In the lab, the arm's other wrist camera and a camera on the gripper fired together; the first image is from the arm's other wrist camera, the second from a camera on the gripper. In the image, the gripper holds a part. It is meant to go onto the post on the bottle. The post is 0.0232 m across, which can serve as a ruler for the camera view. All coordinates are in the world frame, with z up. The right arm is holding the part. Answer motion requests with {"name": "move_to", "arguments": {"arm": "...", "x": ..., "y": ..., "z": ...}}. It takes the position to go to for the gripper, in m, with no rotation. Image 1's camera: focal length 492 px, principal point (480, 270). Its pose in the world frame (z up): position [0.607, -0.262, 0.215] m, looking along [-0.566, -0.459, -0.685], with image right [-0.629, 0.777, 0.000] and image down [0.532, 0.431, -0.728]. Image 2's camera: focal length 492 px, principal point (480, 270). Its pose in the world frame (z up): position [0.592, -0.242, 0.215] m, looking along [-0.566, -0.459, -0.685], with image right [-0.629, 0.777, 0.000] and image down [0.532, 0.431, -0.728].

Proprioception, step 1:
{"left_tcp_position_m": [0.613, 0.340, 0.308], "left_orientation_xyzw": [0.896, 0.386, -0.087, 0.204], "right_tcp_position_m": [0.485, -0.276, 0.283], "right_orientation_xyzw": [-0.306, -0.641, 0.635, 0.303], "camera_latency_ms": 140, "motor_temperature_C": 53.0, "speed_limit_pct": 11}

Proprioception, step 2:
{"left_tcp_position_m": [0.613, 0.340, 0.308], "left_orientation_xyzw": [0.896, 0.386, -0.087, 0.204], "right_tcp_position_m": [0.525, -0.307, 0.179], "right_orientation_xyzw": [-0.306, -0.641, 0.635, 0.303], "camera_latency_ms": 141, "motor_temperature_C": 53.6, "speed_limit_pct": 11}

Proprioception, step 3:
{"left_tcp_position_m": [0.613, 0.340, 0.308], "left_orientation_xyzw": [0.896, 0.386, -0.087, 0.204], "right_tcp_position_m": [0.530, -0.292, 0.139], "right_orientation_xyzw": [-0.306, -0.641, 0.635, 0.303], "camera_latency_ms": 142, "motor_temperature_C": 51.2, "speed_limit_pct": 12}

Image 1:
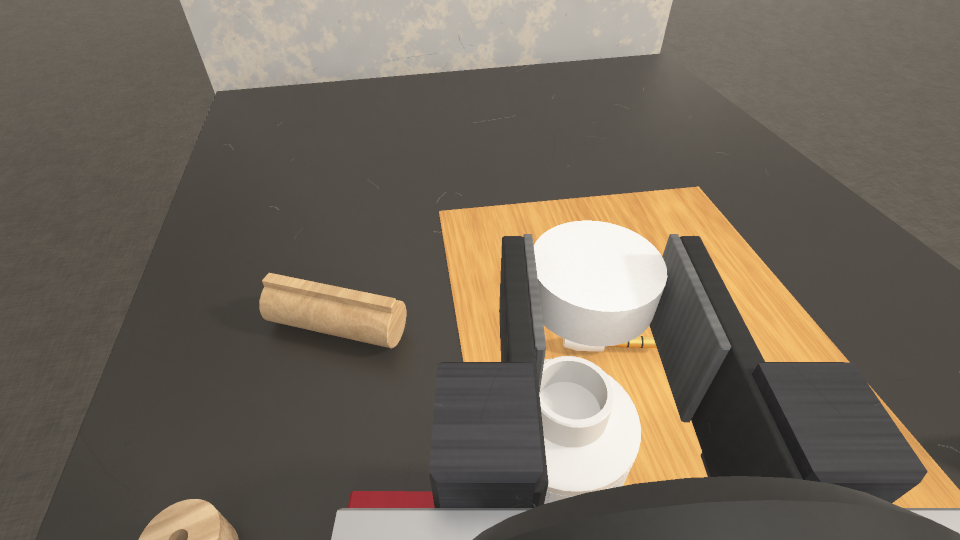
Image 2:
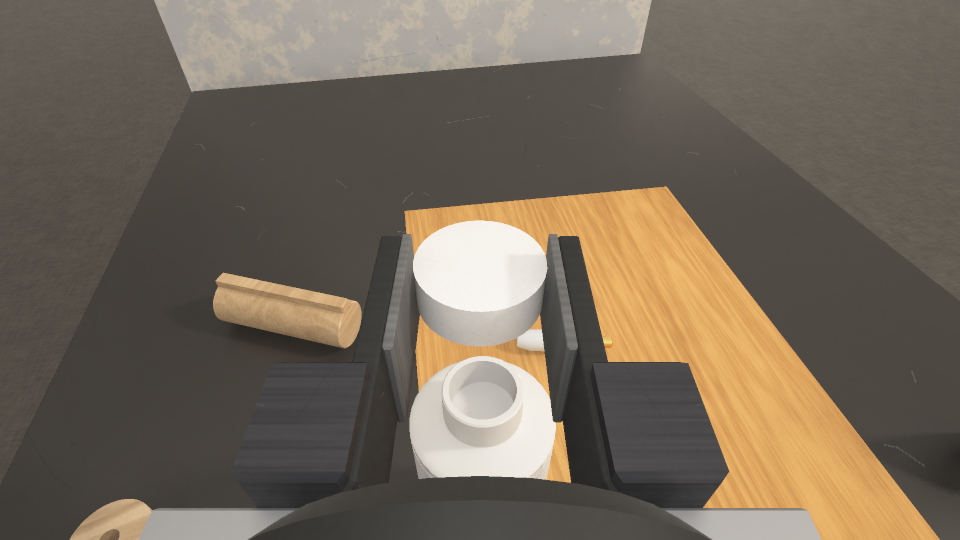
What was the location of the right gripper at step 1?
[0.485, -0.276, 0.283]
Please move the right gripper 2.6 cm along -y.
{"name": "move_to", "arguments": {"arm": "right", "x": 0.530, "y": -0.318, "z": 0.139}}
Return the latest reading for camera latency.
142 ms
